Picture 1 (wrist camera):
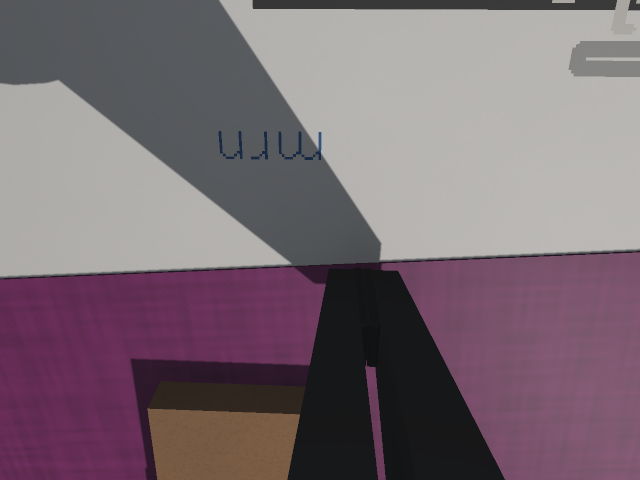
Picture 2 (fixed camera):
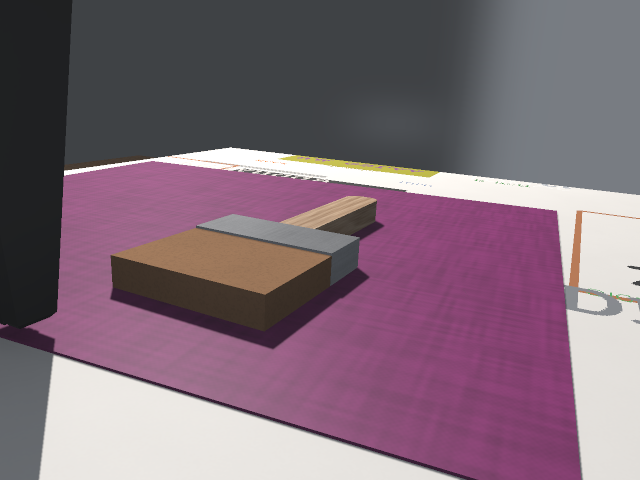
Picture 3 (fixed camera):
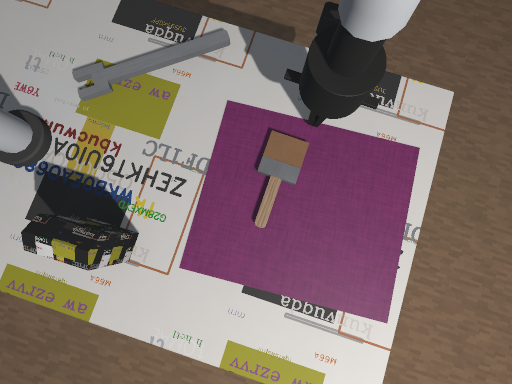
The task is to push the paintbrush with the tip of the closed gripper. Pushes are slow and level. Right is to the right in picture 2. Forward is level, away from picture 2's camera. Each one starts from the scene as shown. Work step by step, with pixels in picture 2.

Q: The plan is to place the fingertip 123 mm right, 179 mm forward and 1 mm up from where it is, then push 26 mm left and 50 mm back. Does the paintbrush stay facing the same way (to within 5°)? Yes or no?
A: Center of mass: [278, 245]
Path: [379, 202] to [340, 220]
The line of the push goes through the center of mass.
That leaves almost no lever to turn it.
Answer: Yes

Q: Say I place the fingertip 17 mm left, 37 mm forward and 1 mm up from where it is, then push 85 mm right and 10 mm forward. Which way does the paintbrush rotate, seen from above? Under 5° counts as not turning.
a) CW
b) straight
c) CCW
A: Center of mass: [278, 245]
Path: [25, 269] to [269, 270]
Looking along the push, its line passes 26 mm right of the center of mass.
Pushing on the right turns it counterclockwise.
Answer: c

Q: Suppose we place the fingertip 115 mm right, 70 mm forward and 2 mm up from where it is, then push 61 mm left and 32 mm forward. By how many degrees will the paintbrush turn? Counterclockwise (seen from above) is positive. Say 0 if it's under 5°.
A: Center of mass: [278, 245]
Path: [387, 254] to [249, 227]
Looking along the push, its line passes 17 mm right of the center of mass.
Pushing on the right turns it counterclockwise.
Answer: 42

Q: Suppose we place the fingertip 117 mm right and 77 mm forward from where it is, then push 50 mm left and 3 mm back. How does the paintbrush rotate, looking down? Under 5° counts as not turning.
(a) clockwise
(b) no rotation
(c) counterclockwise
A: Center of mass: [278, 245]
Path: [391, 252] to [274, 249]
The line of the push goes through the center of mass.
That leaves almost no lever to turn it.
Answer: b

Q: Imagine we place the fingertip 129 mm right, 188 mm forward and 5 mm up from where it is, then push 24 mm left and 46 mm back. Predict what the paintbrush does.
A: Center of mass: [278, 245]
Path: [387, 193] to [354, 207]
Looking along the push, its line passes 1 mm left of the center of mass.
That leaves almost no lever to turn it.
Answer: It slides along with almost no turn.

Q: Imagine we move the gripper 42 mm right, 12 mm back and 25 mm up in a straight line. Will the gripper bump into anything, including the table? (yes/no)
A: Path of the gripper's tip: [17, 316] to [147, 255]
Height above the table: 4 mm to 29 mm
Nothing is in the way.
Answer: no

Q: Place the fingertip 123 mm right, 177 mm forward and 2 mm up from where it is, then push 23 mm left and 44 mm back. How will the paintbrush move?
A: Center of mass: [278, 245]
Path: [380, 200] to [346, 216]
Looking along the push, its line passes 1 mm left of the center of mass.
That leaves almost no lever to turn it.
Answer: It slides along with almost no turn.

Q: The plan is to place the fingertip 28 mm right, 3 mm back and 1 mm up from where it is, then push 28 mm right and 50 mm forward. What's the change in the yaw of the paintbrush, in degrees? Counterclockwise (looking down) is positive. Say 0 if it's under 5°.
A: Center of mass: [278, 245]
Path: [110, 323] to [237, 268]
Looking along the push, its line passes 2 mm right of the center of mass.
That leaves almost no lever to turn it.
Answer: 0
